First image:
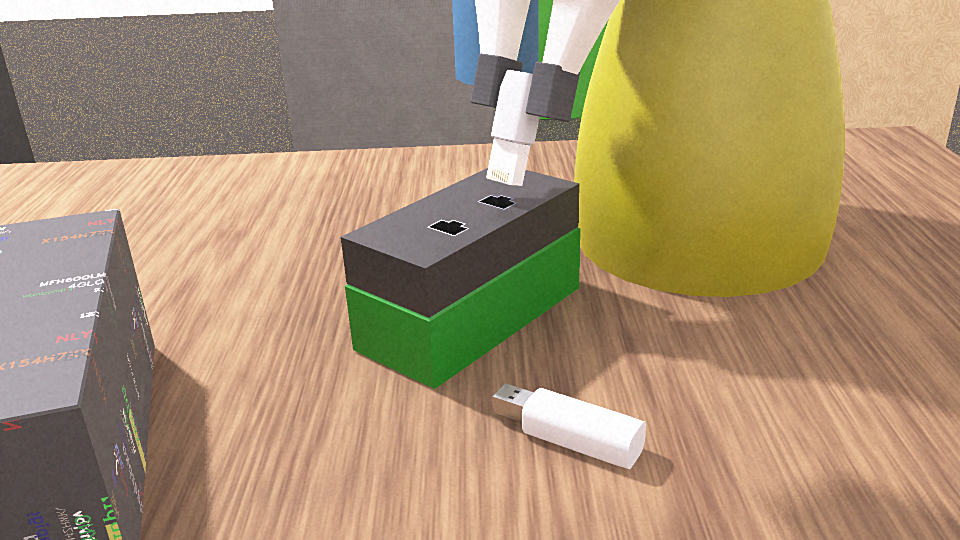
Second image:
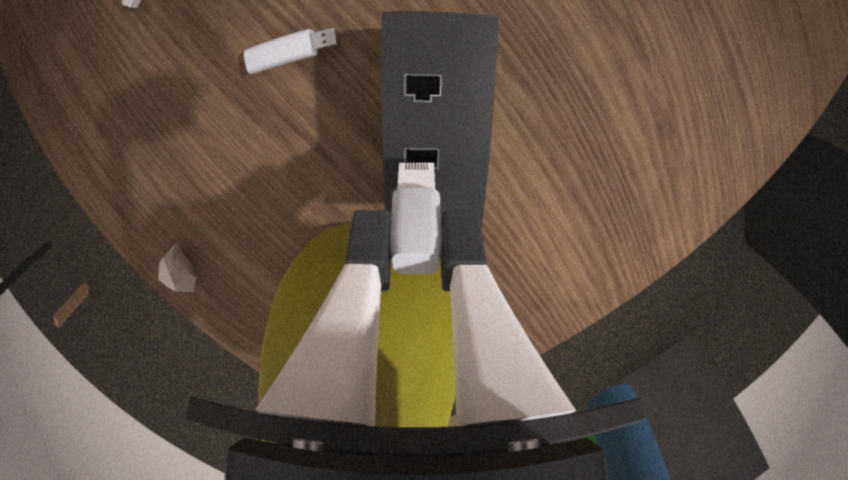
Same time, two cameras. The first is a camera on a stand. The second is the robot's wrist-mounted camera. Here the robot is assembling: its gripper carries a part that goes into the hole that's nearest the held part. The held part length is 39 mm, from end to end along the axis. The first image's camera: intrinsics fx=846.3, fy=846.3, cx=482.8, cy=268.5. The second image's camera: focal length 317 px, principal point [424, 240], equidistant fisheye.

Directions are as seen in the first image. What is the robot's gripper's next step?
Tilt the part's back end 13° left and 17° to the near side, pivoting on its tip. Shift the part 2.7 mm left and 0.6 mm to the near side. Then guide it straight in.
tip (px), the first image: [504, 182]
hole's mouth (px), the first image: [497, 202]
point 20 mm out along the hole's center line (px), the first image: [495, 150]
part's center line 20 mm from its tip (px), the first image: [515, 127]
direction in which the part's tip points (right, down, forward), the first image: [-0.19, 0.96, 0.18]
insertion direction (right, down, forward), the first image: [0.04, 0.89, 0.46]
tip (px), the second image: [416, 169]
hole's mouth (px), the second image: [421, 158]
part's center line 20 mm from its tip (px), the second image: [416, 211]
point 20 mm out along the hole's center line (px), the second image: [421, 175]
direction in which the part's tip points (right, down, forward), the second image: [-0.01, -0.79, 0.62]
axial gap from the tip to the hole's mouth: 7.4 mm
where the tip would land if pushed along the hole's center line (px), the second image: [416, 163]
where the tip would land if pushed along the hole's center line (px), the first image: [504, 201]

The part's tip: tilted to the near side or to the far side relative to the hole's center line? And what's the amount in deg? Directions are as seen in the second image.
21° to the near side

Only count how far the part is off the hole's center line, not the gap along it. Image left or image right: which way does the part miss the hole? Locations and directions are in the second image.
Image left

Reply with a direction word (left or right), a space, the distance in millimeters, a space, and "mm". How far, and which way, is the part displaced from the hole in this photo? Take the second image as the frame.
left 1.7 mm
